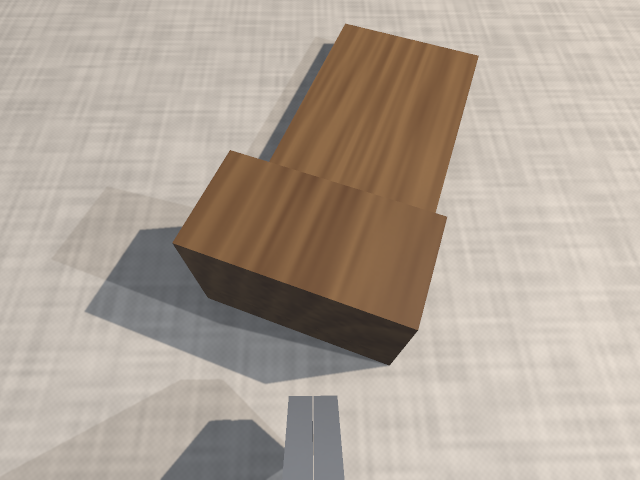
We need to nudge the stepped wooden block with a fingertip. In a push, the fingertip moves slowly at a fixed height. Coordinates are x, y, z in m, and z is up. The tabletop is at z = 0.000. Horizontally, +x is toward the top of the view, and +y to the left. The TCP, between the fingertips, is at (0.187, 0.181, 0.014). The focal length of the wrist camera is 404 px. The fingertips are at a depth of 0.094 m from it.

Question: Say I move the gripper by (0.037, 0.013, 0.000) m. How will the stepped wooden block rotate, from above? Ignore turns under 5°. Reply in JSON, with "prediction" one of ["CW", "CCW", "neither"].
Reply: {"prediction": "CW"}
